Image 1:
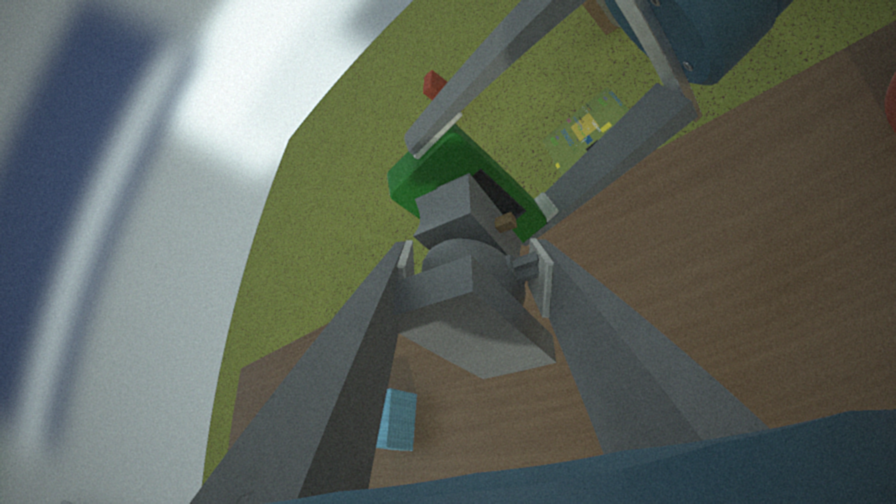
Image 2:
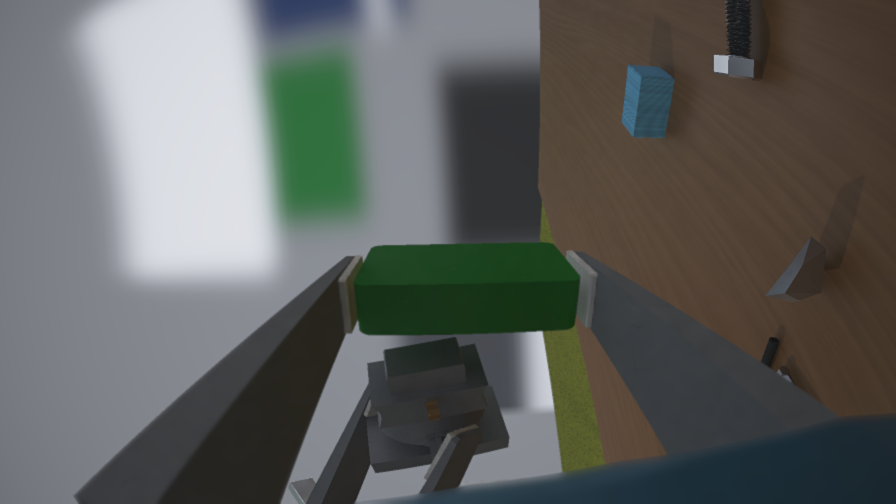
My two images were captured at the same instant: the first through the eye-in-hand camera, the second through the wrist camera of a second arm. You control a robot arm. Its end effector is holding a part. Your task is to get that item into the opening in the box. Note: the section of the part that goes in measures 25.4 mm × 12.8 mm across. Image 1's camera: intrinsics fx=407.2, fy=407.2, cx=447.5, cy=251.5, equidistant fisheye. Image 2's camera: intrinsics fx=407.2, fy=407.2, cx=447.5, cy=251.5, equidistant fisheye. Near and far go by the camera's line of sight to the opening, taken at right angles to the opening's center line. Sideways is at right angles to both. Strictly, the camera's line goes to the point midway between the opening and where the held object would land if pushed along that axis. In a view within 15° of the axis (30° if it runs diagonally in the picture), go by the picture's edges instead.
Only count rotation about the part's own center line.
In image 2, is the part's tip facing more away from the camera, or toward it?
Toward
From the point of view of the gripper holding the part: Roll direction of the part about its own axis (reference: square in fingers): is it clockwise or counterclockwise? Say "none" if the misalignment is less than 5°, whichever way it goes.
Counterclockwise
